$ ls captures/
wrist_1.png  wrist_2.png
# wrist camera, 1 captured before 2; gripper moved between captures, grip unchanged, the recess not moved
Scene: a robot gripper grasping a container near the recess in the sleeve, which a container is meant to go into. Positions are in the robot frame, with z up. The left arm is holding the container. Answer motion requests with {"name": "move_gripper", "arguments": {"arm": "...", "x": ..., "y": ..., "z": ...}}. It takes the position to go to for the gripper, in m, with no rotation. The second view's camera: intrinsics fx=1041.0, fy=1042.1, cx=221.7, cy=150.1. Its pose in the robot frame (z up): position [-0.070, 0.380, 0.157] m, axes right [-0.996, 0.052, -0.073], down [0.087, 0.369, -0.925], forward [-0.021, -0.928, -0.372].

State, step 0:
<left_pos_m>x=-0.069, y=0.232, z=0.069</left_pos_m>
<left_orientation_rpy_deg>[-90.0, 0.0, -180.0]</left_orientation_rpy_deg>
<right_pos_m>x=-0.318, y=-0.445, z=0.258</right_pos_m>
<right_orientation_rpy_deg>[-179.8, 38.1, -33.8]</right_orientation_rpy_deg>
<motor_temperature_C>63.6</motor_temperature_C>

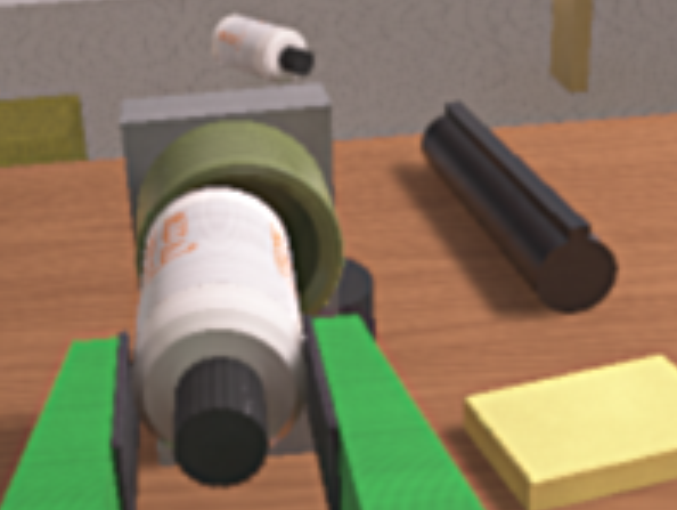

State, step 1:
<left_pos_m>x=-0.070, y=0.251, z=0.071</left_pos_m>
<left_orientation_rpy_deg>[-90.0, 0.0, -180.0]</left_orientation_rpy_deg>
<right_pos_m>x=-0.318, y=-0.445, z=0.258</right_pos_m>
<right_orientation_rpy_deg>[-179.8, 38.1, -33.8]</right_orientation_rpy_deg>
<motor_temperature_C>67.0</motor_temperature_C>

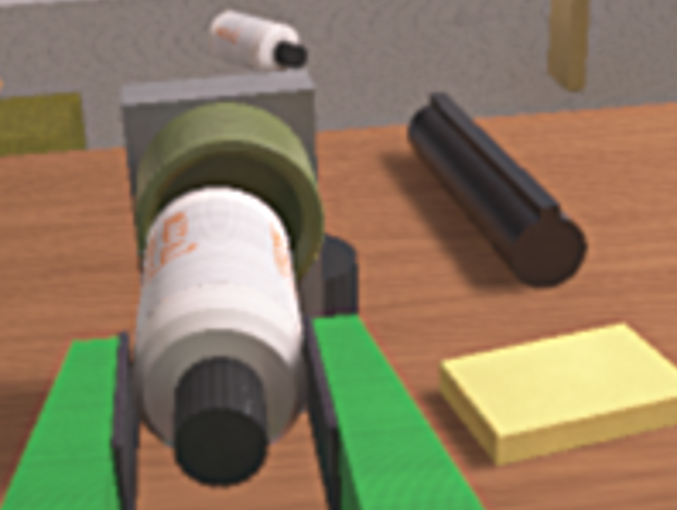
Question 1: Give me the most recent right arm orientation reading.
[-179.8, 38.1, -33.8]
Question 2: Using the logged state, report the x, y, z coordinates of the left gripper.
x=-0.070, y=0.251, z=0.071
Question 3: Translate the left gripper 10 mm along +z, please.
{"name": "move_gripper", "arguments": {"arm": "left", "x": -0.070, "y": 0.251, "z": 0.081}}
